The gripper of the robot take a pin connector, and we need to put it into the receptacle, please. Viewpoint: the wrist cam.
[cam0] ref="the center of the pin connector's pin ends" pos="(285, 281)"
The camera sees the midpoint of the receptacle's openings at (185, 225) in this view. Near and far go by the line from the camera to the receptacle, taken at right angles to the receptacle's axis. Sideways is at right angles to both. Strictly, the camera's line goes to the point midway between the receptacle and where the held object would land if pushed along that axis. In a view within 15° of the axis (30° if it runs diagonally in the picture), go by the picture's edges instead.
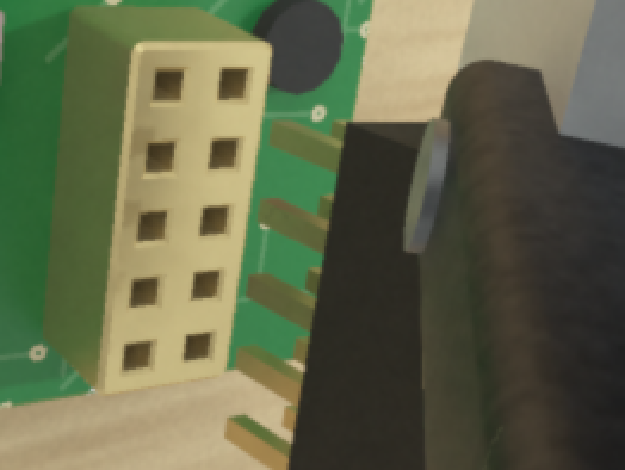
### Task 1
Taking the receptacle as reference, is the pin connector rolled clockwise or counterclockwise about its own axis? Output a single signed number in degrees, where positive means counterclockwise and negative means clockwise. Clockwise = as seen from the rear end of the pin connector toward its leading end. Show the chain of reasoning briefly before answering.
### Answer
Across its leading end, its midline runs from (261, 430) to (311, 120)
Matched to the receptacle, that would run from (268, 428) to (305, 120)
So it's rolled about 3° clockwise
So: -3
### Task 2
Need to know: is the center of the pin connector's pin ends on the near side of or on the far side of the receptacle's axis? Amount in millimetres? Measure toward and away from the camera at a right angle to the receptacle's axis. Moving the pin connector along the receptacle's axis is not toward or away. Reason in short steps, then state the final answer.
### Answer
Leading end at (285, 281), receptacle at (185, 225)
Gap along the axis ≈ 10.3 mm
Pushed straight in, it lands at (207, 224)
Its miss has a component of 16.4 px to the far side
Scale that way ≈ 11.12 px/mm
Offset = 16.4 / 11.12 = 1.5 mm
So: Far side, 1.5 mm
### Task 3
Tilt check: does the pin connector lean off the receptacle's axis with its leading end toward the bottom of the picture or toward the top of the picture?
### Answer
Down
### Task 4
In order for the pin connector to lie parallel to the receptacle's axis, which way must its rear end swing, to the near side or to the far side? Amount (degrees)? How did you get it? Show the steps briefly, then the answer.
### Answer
If it were straight, the pin connector would be seen about 43° from end-on
It's seen about 45° from end-on
Its rear end leans 45 - 43 = 2° to the far side, so its leading end points to the near side
So: Near side, 2°
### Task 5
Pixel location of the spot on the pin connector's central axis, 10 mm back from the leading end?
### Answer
(388, 335)
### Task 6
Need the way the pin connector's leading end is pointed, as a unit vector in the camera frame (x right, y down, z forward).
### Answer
[-0.66, -0.35, 0.66]
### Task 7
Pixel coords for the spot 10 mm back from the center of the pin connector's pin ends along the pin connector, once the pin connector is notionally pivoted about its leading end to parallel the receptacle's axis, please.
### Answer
(375, 346)
